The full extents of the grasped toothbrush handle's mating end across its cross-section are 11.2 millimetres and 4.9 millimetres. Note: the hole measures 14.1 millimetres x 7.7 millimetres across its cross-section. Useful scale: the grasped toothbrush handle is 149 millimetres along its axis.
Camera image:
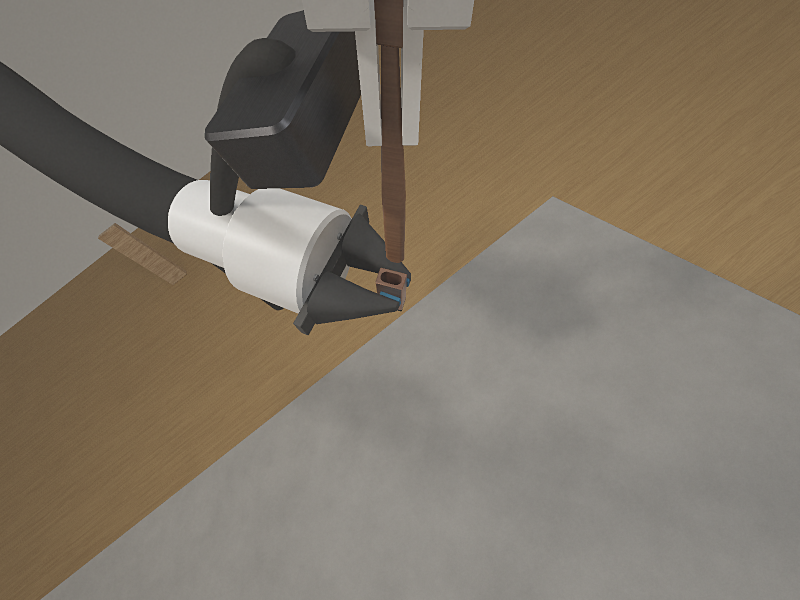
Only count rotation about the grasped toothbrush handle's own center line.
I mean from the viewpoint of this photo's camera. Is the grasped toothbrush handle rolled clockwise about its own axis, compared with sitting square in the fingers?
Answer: Yes

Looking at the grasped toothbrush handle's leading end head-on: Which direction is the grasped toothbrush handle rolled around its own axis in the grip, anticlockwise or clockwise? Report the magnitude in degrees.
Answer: Anticlockwise, 15°

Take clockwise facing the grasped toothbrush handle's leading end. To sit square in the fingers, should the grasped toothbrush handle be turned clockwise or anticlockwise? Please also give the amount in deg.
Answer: Clockwise, 15°

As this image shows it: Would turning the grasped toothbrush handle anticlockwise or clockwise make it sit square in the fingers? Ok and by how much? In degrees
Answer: Anticlockwise, 15°
